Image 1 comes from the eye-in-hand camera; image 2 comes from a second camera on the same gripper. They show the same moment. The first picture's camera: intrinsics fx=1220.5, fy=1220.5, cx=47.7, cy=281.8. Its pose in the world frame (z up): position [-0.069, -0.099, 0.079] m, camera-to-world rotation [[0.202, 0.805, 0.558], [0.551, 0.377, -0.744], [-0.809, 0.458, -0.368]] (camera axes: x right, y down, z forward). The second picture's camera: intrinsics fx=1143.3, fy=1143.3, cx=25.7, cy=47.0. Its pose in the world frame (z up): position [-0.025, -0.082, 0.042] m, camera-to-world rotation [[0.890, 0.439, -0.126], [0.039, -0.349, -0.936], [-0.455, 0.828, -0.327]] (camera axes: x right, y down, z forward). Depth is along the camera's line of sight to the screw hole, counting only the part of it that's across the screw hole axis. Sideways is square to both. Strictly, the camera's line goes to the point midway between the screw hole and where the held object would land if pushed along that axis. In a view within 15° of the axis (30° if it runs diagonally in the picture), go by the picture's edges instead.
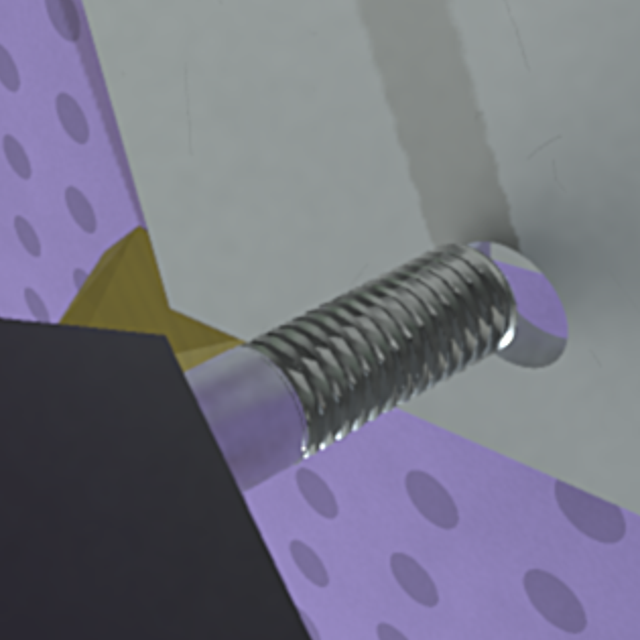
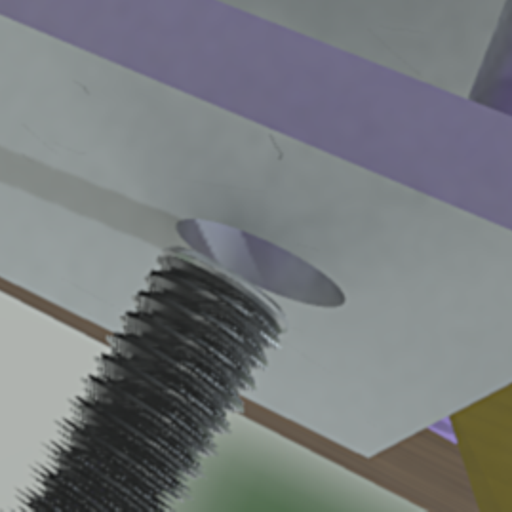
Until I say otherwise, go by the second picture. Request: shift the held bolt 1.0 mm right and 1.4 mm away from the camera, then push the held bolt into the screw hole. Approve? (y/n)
No. That move goes the wrong way. Swing the held bolt's tail end 7° right, pivoting on its leading end. Move the held bolt 1.0 mm right and 1.4 mm towards the camera. Then guide it straight in.
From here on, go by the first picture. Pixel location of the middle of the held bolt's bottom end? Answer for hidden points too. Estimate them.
(471, 296)
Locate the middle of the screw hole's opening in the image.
(506, 305)
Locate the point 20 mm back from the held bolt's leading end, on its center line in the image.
(239, 418)
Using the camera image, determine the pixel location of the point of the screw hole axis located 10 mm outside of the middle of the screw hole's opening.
(399, 379)
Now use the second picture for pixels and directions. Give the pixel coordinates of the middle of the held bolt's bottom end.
(226, 285)
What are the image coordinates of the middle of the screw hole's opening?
(258, 263)
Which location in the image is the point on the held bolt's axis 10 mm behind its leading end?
(128, 450)
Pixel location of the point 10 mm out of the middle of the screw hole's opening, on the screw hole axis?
(180, 442)
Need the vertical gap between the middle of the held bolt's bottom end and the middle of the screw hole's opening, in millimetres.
1.5 mm
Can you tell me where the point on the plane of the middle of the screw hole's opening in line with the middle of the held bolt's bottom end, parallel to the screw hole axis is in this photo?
(237, 261)
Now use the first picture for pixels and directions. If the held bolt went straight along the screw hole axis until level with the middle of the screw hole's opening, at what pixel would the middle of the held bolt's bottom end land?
(486, 286)
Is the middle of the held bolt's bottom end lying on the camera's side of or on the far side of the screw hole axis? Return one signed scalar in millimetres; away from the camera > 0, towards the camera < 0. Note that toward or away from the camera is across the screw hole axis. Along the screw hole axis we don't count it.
0.3
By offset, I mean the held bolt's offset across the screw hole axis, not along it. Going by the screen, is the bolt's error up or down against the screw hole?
The error is up on the screen.
